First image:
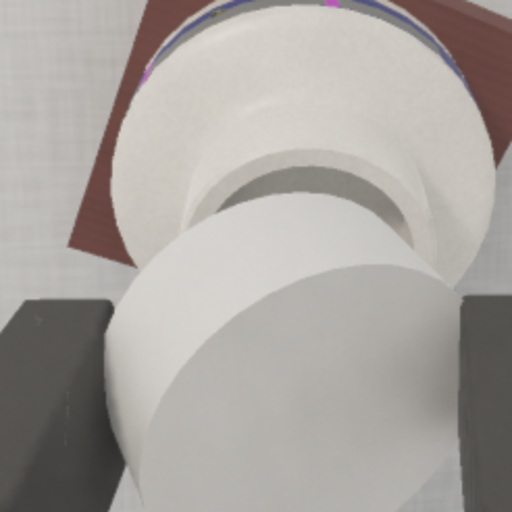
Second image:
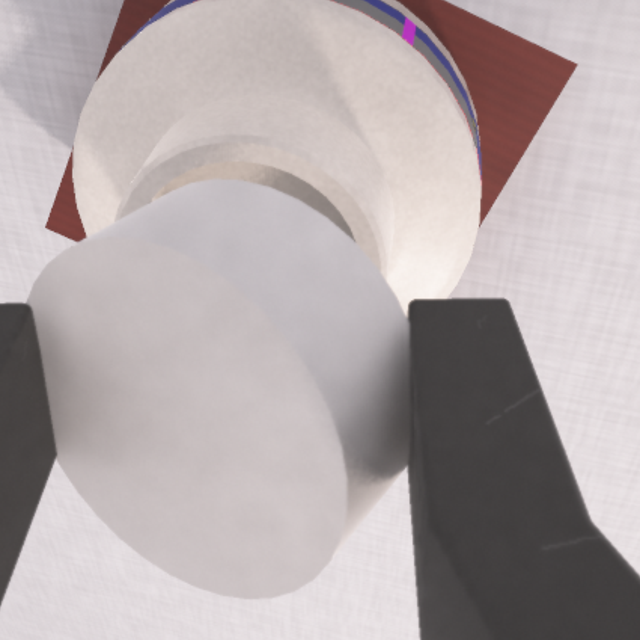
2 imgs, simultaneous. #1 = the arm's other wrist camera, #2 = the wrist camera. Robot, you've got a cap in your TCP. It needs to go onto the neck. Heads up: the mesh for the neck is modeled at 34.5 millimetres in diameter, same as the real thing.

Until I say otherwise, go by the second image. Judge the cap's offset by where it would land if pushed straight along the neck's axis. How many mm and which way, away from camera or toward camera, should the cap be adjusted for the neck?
1.7 mm away from the camera.
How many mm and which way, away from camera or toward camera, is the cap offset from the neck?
1.7 mm toward the camera.
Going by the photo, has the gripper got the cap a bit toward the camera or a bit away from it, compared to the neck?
A bit toward the camera, 1.7 mm.
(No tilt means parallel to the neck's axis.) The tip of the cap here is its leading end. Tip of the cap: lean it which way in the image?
Left
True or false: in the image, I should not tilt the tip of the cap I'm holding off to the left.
False
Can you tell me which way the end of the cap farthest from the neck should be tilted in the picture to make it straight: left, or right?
Right
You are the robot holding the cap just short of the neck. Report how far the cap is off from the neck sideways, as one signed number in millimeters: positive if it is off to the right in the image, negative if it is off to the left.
+4.9 mm
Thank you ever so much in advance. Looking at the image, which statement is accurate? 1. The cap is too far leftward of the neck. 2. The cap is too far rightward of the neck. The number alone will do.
2
